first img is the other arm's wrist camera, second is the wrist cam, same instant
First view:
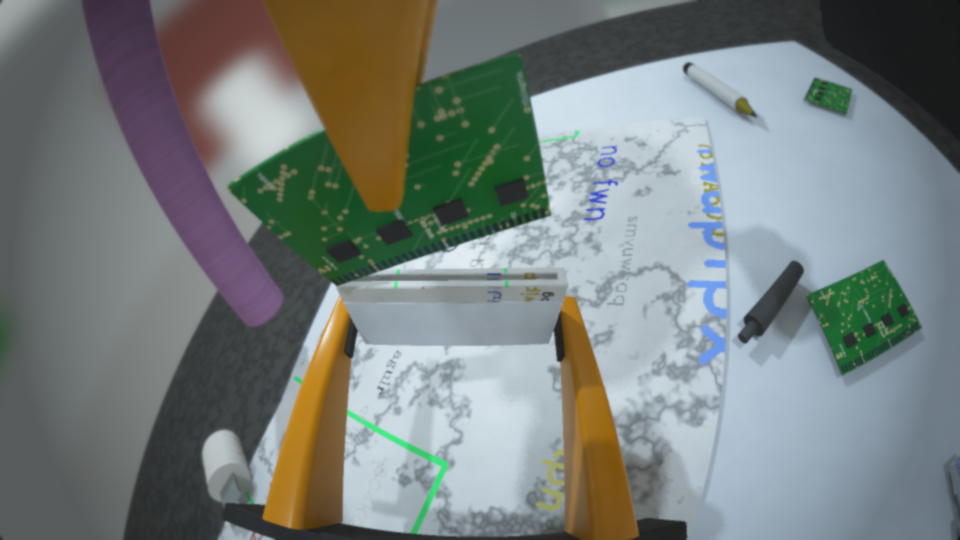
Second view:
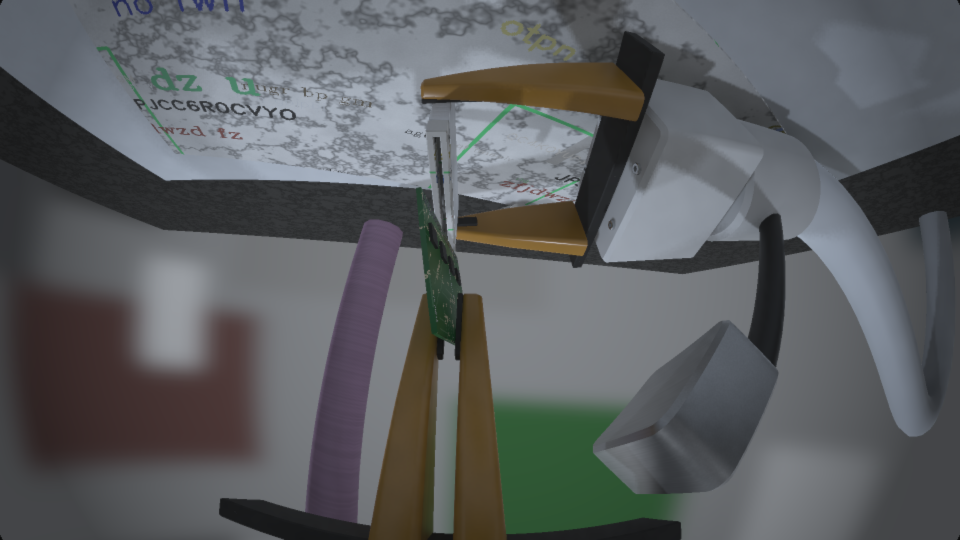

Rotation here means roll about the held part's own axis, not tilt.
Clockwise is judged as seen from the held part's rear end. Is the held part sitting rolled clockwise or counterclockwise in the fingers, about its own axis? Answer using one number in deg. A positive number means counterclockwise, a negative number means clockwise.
7
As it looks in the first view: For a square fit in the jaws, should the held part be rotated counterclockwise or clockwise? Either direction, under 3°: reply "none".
clockwise
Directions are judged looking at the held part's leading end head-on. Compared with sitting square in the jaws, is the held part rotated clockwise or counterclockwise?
clockwise
